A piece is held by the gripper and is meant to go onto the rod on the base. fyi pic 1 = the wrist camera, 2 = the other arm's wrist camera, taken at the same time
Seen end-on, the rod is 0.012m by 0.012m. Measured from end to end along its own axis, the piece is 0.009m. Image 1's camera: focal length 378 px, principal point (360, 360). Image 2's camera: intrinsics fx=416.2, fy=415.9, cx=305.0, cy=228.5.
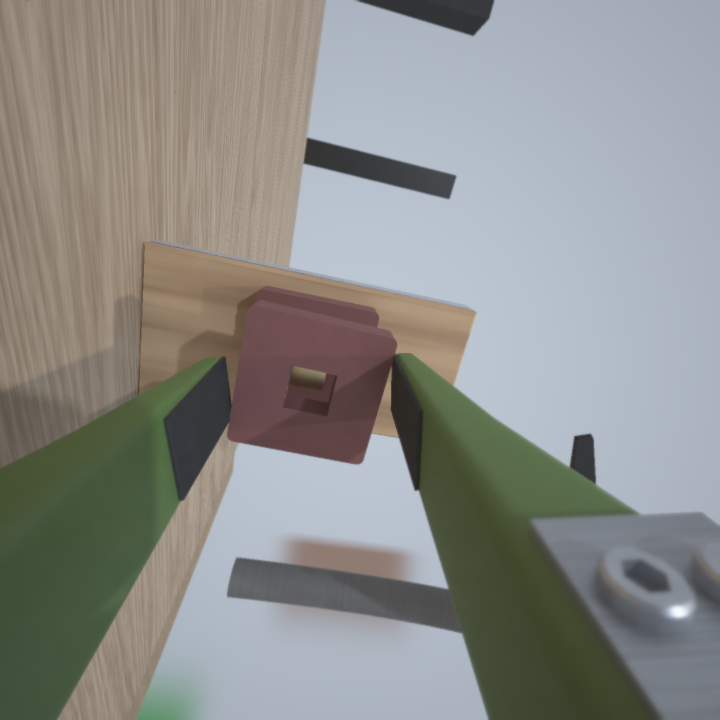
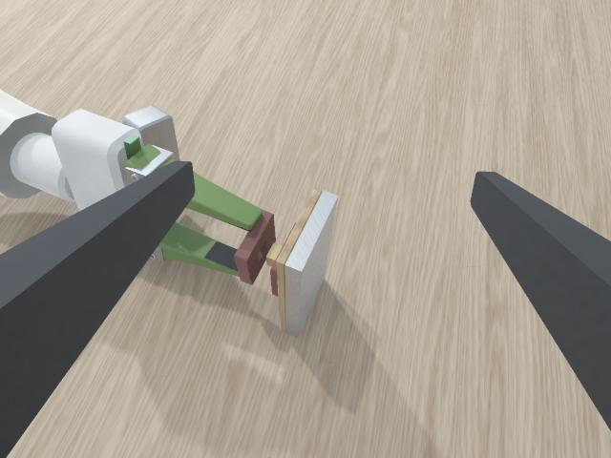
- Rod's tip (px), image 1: (306, 369)
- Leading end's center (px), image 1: (311, 379)
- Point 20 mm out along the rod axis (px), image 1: (300, 396)
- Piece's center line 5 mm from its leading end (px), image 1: (310, 385)
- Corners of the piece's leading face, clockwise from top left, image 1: (255, 298), (394, 331), (360, 449), (234, 424)
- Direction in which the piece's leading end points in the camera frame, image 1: [-0.05, -0.32, 0.95]
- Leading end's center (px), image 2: (262, 250)
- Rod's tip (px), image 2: (270, 253)
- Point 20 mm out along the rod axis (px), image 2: (244, 243)
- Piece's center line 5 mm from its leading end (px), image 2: (256, 247)
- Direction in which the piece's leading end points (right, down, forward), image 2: [0.92, 0.35, -0.18]
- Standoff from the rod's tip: 5.3 mm
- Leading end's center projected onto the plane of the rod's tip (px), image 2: (269, 253)
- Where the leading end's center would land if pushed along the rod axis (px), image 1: (313, 373)
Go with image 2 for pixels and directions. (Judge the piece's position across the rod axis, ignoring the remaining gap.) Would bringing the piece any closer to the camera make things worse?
Yes
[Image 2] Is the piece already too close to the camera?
Yes
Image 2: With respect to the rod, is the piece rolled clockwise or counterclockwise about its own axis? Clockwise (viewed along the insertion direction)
Clockwise
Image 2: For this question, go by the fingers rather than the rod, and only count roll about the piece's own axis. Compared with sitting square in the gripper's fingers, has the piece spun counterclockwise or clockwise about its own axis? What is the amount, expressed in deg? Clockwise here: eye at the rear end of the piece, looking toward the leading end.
15° clockwise
